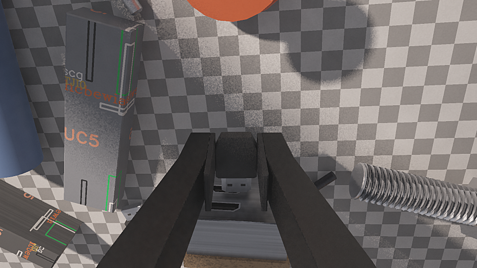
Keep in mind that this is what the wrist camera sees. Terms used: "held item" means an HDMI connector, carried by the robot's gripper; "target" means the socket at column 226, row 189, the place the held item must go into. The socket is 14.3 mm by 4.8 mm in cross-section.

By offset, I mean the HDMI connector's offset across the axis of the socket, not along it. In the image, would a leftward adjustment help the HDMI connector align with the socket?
Yes
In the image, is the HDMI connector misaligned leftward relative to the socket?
No
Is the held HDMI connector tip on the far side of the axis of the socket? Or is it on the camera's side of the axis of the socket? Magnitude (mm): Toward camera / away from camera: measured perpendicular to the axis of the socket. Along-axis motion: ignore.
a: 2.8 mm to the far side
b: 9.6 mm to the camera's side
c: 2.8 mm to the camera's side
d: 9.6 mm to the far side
c
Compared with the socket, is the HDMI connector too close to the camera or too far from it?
Too close
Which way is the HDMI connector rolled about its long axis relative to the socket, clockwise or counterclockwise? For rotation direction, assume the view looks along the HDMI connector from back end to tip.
counterclockwise
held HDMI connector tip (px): [236, 189]
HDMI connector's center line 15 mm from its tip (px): [236, 163]
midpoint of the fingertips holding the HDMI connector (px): [236, 148]
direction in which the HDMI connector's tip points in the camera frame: [0.01, 0.88, 0.48]
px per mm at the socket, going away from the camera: 1.3
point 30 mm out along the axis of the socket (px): [224, 135]
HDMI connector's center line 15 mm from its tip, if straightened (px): [236, 163]
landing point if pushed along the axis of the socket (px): [236, 192]
